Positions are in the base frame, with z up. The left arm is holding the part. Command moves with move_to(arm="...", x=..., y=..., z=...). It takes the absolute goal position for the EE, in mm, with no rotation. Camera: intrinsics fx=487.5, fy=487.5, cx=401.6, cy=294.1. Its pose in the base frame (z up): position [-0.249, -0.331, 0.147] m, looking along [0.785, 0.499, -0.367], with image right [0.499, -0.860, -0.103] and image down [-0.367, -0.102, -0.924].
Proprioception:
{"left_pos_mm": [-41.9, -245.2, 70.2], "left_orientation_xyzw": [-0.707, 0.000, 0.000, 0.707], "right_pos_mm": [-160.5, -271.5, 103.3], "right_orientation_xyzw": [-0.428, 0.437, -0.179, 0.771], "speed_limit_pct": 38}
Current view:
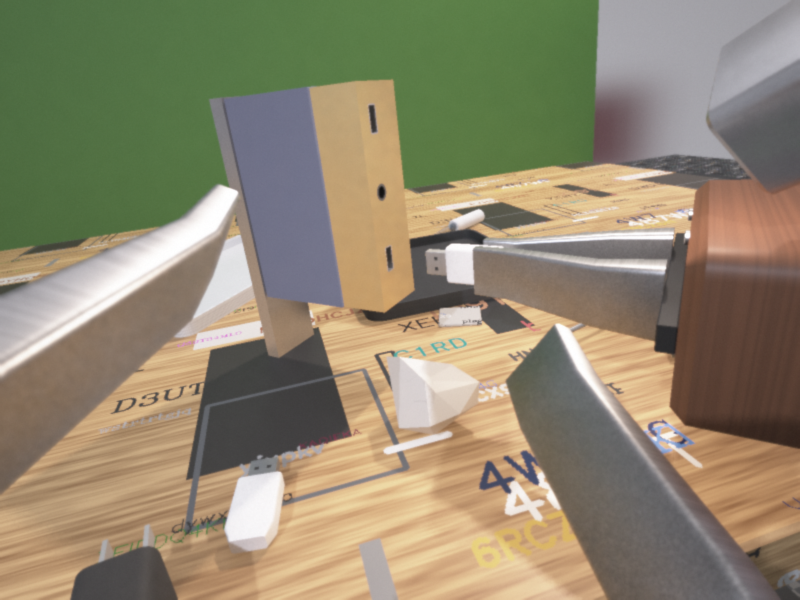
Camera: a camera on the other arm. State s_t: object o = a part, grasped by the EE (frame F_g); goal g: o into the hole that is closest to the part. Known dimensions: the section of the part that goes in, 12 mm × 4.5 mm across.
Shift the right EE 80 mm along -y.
move_to(arm="right", x=-160.5, y=-351.5, z=103.3)

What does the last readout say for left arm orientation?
[-0.707, 0.000, 0.000, 0.707]
